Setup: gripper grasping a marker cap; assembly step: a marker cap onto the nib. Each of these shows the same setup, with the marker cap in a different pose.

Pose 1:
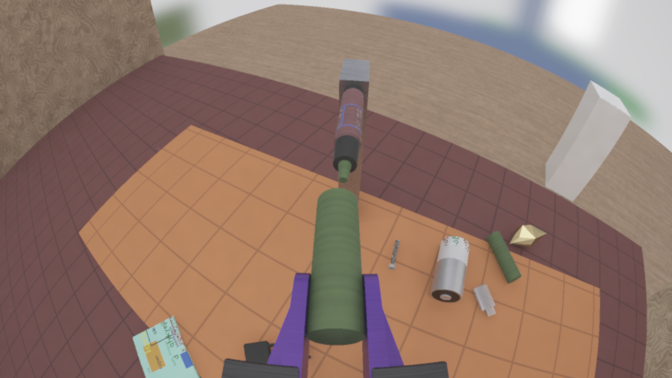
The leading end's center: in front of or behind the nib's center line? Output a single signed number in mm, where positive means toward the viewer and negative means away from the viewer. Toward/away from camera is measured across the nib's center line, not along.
1.3
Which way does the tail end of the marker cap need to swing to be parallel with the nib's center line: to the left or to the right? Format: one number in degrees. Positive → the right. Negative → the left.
-5
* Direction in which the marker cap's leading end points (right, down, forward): [0.00, -0.67, 0.74]
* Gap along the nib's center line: 12.5 mm

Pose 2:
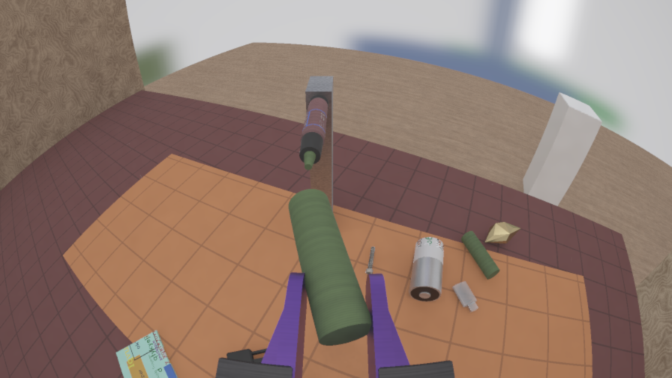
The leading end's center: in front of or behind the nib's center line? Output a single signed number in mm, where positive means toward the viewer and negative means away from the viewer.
4.3
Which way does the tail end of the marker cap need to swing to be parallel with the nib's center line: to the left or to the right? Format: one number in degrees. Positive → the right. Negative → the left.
-16
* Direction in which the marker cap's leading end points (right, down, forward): [-0.27, -0.65, 0.71]
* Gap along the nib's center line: 27.2 mm

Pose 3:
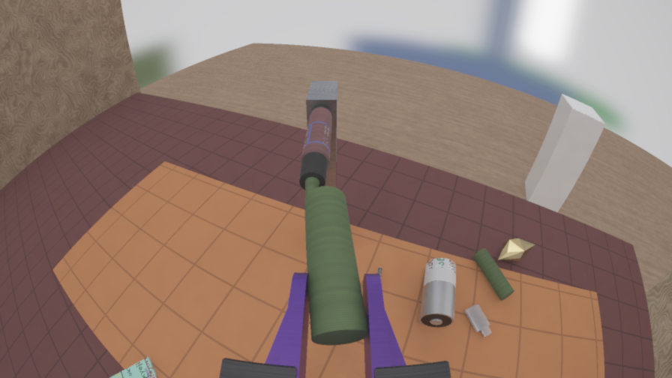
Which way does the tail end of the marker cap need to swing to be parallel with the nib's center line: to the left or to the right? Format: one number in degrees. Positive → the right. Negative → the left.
-7
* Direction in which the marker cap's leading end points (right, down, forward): [-0.11, -0.69, 0.71]
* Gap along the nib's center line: 1.0 mm

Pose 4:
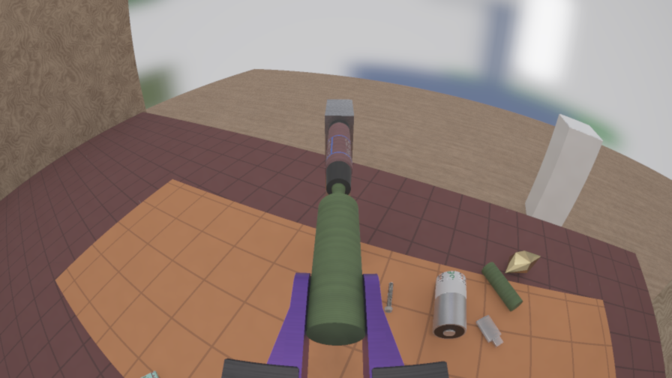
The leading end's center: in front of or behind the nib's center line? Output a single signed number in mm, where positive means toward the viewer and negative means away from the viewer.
0.0
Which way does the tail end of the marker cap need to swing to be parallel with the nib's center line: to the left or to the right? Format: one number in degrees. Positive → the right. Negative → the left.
0
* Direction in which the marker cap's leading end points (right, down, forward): [0.01, -0.59, 0.80]
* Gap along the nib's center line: 3.7 mm

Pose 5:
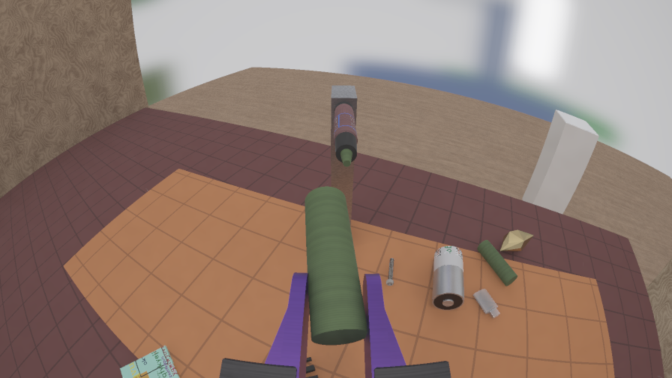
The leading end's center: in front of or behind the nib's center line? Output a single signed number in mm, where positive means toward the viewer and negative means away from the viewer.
0.5
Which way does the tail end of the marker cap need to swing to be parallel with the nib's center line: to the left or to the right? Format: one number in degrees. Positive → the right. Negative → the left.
-6
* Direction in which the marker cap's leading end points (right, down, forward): [-0.11, -0.69, 0.72]
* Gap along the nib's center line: 27.1 mm

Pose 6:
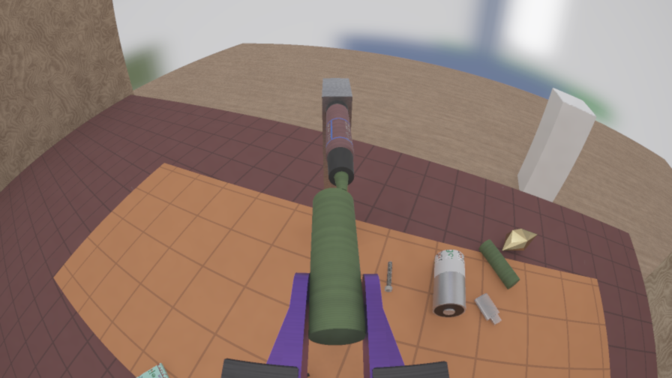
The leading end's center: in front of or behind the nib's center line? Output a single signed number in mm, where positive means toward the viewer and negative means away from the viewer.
-1.5
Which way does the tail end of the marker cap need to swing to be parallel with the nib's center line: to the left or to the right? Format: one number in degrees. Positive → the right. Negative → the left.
0
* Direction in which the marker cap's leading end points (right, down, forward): [-0.04, -0.67, 0.74]
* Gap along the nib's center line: 3.7 mm
